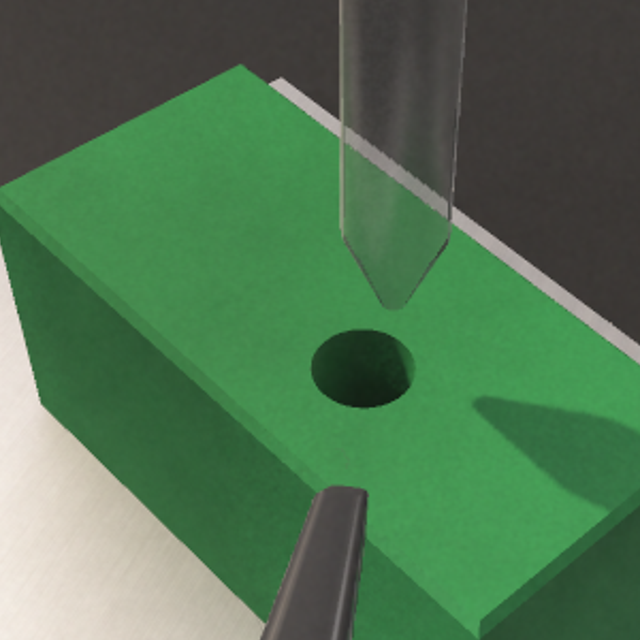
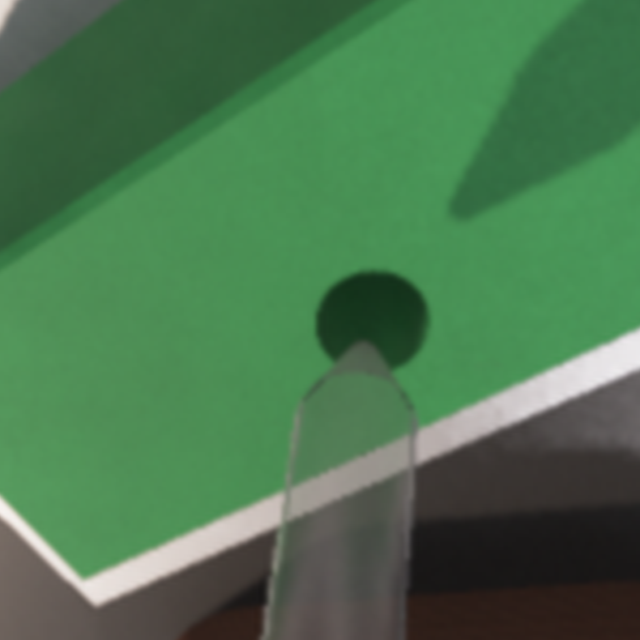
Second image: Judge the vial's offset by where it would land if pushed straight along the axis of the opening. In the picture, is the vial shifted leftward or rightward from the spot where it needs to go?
It's shifted leftward.

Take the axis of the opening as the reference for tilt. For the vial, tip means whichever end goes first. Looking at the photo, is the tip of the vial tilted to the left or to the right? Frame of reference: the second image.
To the right.

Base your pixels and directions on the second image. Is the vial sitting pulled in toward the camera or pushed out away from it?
Pulled in toward the camera, 3.9 mm.
